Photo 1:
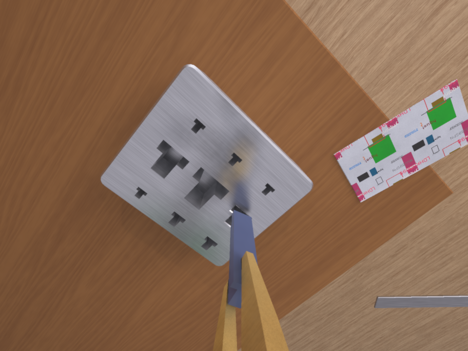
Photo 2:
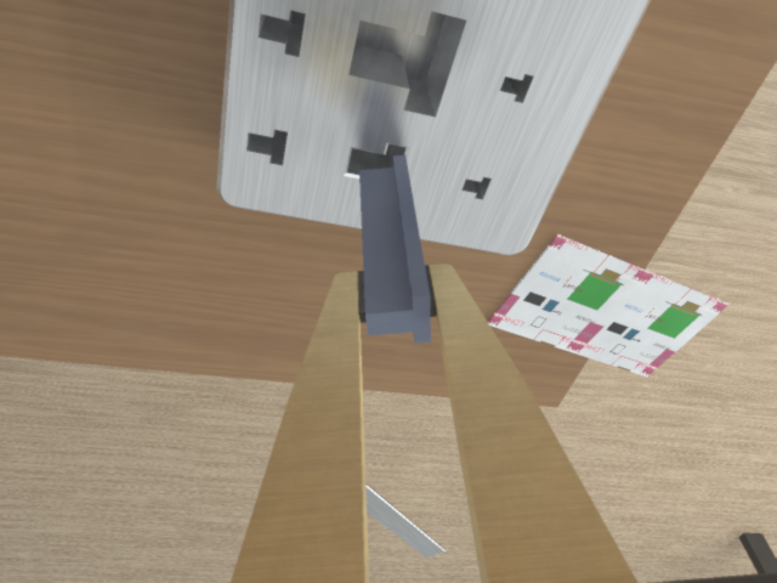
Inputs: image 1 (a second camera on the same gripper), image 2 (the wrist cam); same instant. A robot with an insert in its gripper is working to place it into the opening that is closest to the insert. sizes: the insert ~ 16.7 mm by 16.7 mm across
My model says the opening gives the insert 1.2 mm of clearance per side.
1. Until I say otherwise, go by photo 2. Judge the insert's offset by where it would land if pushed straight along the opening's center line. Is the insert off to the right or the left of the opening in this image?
The right
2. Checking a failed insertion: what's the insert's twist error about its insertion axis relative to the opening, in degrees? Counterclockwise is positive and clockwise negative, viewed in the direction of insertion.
18°
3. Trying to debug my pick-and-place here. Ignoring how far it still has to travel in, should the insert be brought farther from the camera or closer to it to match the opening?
Closer
